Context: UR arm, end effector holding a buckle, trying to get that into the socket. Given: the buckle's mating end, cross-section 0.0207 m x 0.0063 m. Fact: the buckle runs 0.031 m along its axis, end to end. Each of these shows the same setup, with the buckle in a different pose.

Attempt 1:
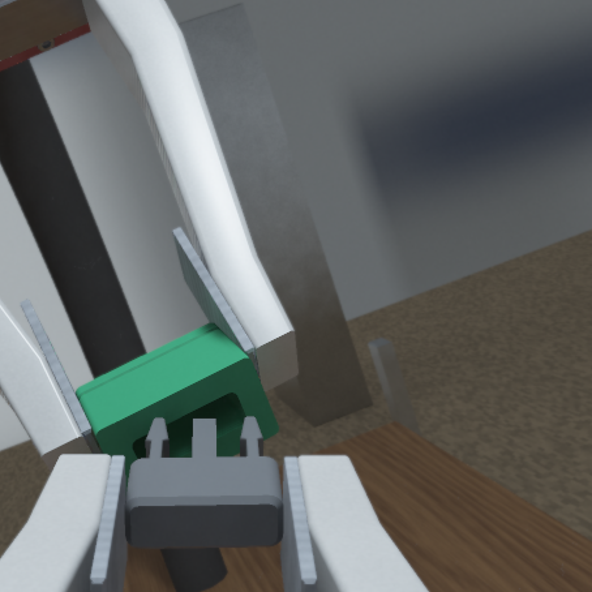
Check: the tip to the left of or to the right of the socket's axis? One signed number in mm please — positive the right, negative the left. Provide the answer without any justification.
+1.9
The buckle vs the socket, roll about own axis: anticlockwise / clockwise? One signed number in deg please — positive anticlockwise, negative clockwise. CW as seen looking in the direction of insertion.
-21
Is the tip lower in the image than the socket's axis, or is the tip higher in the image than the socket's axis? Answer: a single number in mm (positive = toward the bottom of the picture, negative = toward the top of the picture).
-1.0
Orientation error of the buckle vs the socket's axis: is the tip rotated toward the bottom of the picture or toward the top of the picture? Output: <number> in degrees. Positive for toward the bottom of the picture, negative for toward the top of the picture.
-3
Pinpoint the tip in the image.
[204, 433]
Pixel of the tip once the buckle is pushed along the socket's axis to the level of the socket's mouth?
[200, 426]

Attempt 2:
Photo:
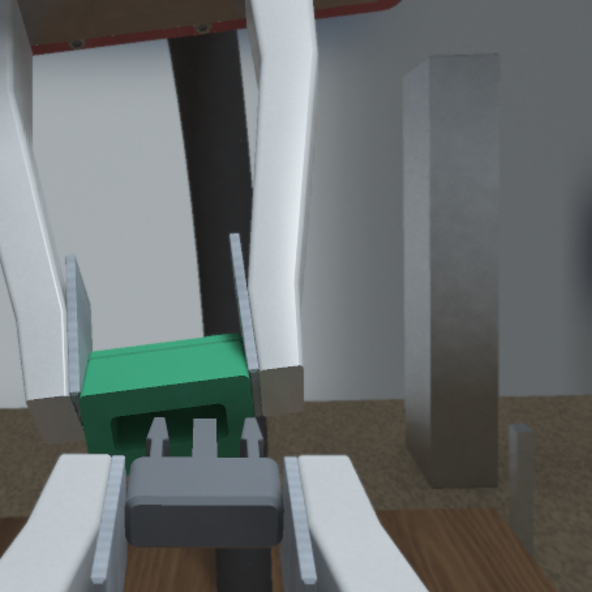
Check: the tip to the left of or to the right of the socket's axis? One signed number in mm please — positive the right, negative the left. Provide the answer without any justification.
+6.5
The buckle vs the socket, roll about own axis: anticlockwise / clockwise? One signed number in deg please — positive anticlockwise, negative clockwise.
-8
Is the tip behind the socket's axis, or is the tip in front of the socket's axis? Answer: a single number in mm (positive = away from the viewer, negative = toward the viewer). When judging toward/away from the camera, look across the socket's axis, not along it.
-0.8
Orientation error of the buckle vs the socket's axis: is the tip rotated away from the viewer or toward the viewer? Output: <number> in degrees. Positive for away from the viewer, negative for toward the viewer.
-1
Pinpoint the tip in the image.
[204, 433]
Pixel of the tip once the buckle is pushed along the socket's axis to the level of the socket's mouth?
[204, 423]

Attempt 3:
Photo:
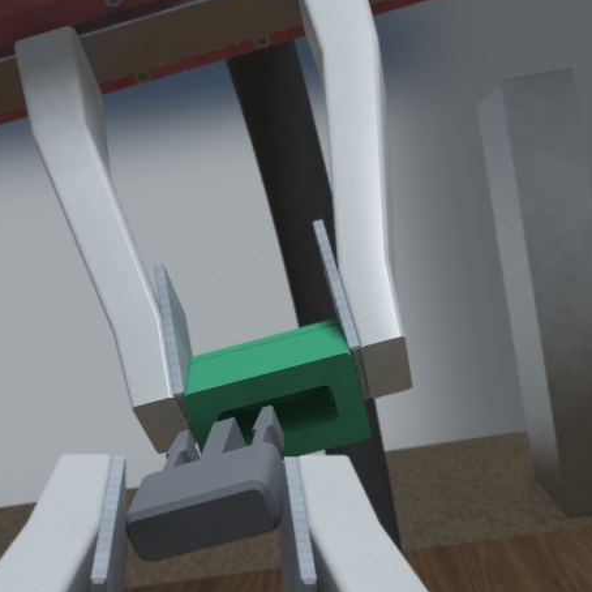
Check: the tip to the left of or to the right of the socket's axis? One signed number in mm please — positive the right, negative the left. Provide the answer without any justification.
-8.8
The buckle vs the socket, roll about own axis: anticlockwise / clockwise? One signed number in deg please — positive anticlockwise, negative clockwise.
+6
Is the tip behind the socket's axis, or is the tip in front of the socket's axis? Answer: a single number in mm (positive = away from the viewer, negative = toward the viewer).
+1.8
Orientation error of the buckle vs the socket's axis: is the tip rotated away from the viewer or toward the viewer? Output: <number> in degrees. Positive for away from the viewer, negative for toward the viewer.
-5
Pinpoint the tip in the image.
[230, 433]
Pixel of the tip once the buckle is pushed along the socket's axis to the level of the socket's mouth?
[230, 427]

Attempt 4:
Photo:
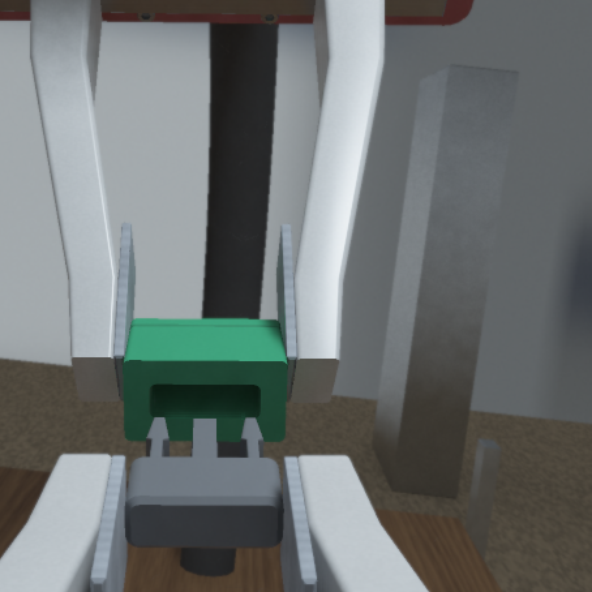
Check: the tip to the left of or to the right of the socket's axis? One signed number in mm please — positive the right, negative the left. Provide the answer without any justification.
0.0
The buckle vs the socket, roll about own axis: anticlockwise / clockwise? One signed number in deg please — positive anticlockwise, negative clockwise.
0
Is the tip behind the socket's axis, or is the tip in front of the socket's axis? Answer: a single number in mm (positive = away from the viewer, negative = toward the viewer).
0.0
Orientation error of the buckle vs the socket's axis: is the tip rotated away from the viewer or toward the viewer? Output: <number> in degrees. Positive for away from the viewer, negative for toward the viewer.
0
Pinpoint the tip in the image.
[204, 433]
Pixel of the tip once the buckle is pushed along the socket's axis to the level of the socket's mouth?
[205, 401]
